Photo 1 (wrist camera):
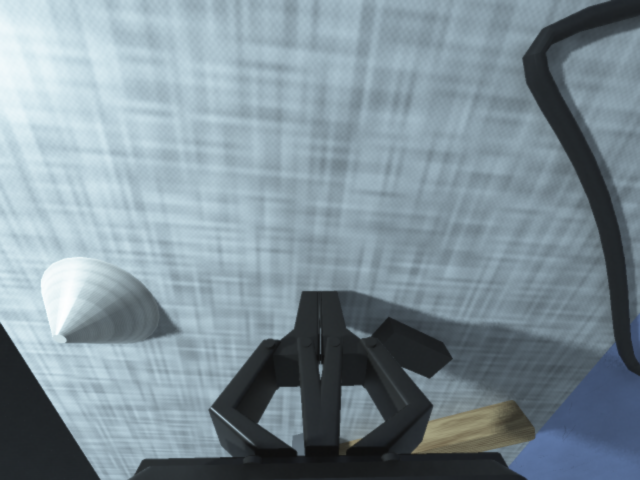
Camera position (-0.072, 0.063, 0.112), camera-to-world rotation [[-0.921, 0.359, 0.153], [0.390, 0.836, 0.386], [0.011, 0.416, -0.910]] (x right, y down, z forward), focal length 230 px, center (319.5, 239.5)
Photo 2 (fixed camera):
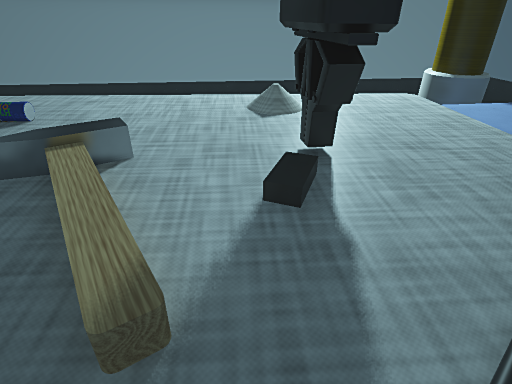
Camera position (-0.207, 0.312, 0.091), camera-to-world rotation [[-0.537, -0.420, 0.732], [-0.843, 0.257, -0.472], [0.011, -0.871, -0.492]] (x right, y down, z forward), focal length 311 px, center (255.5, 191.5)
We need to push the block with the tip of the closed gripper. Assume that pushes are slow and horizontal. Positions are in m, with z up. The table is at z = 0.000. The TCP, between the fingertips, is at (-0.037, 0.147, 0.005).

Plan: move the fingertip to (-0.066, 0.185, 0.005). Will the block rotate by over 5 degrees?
No.

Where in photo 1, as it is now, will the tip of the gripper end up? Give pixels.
(384, 335)

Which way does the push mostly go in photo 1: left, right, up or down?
right
